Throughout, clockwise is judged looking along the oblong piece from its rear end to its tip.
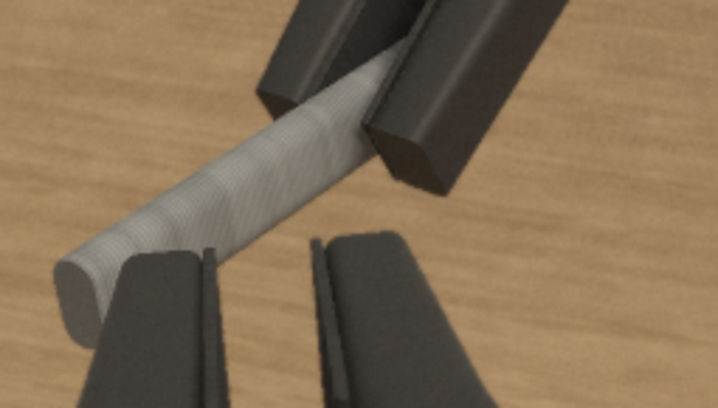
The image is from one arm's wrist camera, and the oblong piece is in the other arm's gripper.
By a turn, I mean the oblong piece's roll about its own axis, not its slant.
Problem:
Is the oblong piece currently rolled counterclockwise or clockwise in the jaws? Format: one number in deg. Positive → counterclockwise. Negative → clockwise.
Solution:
-14
